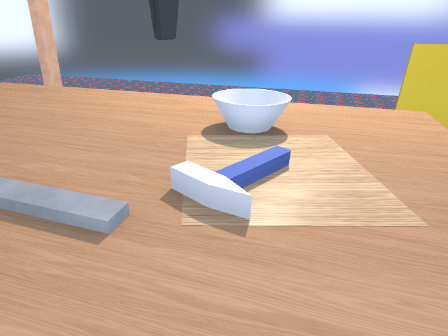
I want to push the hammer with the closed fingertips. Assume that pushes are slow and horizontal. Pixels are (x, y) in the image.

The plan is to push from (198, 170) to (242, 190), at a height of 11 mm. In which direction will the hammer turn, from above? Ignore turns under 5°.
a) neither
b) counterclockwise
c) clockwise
c
